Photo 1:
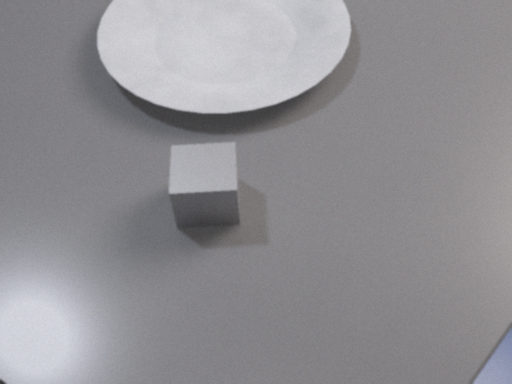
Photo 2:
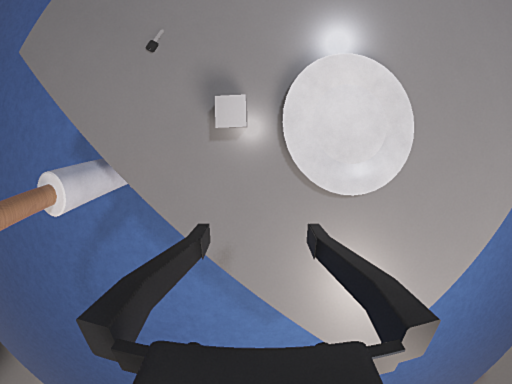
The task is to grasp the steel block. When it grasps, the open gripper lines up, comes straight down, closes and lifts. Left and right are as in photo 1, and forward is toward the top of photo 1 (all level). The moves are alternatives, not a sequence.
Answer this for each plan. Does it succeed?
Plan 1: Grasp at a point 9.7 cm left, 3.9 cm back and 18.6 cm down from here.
Yes
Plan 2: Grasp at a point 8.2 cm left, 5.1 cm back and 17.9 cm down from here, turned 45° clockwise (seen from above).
No
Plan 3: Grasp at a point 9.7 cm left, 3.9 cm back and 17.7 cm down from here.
Yes
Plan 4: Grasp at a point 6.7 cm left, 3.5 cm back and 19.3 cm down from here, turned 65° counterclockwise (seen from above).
No
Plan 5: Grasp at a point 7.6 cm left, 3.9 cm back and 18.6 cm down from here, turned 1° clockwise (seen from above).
Yes
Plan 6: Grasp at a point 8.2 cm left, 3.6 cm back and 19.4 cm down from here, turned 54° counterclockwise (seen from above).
No
